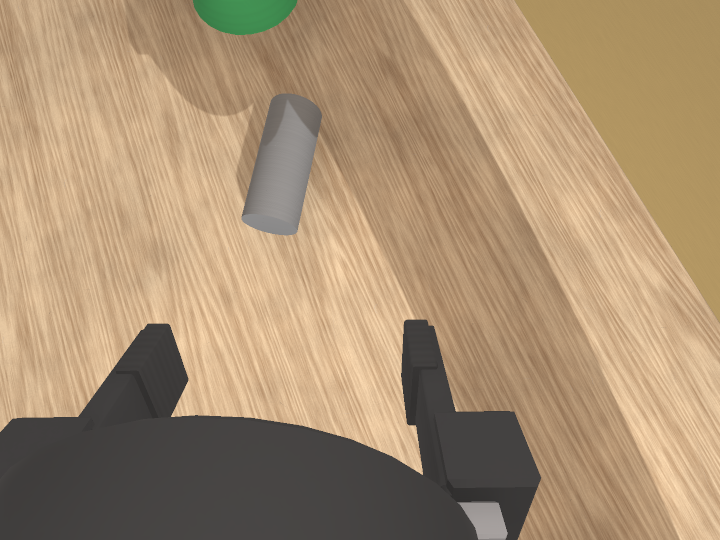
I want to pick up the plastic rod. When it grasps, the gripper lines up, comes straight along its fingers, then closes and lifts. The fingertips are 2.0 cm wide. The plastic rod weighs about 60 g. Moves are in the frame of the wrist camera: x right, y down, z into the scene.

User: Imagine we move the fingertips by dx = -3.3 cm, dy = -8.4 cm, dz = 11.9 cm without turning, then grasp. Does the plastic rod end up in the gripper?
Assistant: Yes.

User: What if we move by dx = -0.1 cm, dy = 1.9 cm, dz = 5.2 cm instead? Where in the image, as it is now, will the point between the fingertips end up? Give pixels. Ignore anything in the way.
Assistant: (310, 370)

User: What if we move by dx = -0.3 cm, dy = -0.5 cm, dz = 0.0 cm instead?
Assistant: (280, 333)

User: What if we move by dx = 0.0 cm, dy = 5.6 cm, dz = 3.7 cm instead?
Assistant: (308, 478)

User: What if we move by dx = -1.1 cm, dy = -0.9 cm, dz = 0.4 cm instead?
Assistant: (255, 319)

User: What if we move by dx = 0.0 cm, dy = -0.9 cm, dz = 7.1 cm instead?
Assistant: (317, 300)

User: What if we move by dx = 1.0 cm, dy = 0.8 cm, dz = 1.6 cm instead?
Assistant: (329, 365)

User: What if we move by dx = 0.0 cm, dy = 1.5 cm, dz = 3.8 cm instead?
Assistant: (308, 369)
